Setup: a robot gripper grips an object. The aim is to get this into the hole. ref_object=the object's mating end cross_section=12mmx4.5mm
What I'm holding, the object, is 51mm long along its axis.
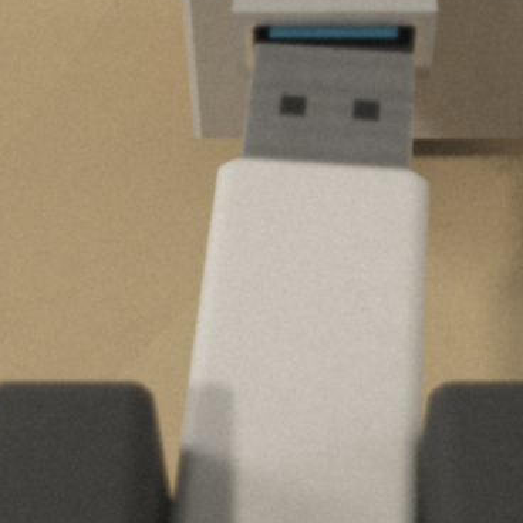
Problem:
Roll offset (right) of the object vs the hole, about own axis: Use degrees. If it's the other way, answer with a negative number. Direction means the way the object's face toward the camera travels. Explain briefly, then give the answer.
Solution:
Across its tip, its midline runs from [255, 59] to [413, 69]
Matched to the hole, that would run from [255, 59] to [413, 69]
So it's rolled about 0°
Answer: 0

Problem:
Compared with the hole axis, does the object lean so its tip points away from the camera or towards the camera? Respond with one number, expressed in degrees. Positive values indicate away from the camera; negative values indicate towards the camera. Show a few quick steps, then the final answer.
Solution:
Tip at [334, 64]
30 mm back along its center line: [302, 442]
If it were straight, that would be at [344, 433]
The difference has a component of 10.6 px away from the camera
At about 7.06 px/mm, that's 10.6 / 7.06 = 1.5 mm
Its tail end leans asin(1.5 / 30) = 3° that way, so its tip points towards the camera
Answer: -3

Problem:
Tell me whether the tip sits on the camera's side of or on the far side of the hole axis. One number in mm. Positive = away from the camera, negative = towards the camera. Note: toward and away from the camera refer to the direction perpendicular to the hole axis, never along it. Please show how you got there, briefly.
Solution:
Tip at [334, 64], hole at [333, 46]
Gap along the axis ≈ 1.9 mm
Pushed straight in, it lands at [333, 45]
Its miss has a component of 0.7 px towards the camera
Scale that way ≈ 8.69 px/mm
Offset = 0.7 / 8.69 = 0.1 mm
Answer: -0.1

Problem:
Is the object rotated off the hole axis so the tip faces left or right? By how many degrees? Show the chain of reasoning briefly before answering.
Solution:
Tip at [334, 64]
30 mm back along its center line: [302, 442]
If it were straight, that would be at [344, 433]
The difference has a component of 42.7 px left
At about 16.11 px/mm, that's 42.7 / 16.11 = 2.7 mm
Its tail end leans asin(2.7 / 30) = 5° that way, so its tip points right
Answer: 5° right

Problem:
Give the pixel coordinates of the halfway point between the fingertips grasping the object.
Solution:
[291, 452]

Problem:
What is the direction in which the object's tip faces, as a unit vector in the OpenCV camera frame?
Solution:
[0.09, -0.81, 0.58]

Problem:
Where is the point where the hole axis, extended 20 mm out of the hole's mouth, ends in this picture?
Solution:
[339, 269]
